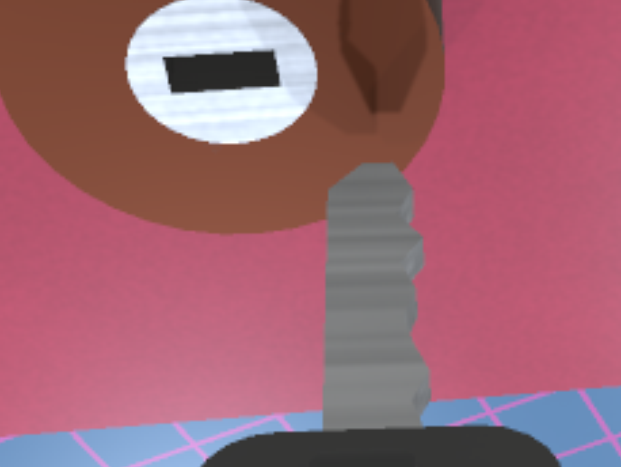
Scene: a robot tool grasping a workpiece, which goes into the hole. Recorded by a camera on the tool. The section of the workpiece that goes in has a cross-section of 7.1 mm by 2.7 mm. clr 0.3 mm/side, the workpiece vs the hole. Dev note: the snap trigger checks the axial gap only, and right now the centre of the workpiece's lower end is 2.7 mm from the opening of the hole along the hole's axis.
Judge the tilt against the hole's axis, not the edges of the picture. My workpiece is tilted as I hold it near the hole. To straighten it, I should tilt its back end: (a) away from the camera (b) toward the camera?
a

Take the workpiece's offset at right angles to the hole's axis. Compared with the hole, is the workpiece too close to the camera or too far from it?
Too far

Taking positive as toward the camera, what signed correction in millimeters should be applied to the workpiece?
+6.9 mm

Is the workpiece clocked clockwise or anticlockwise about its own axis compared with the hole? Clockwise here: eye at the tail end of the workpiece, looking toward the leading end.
clockwise

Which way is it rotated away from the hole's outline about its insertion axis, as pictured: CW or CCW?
CW

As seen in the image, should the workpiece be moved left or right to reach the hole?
Left

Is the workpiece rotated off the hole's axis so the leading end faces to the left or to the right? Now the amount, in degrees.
1° right
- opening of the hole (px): x=222, y=71
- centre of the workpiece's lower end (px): x=379, y=177
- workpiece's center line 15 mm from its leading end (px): x=379, y=316
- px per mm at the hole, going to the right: 14.6
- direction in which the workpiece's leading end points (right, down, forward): [-0.10, -0.72, 0.68]
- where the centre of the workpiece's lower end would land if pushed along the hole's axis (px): x=378, y=152
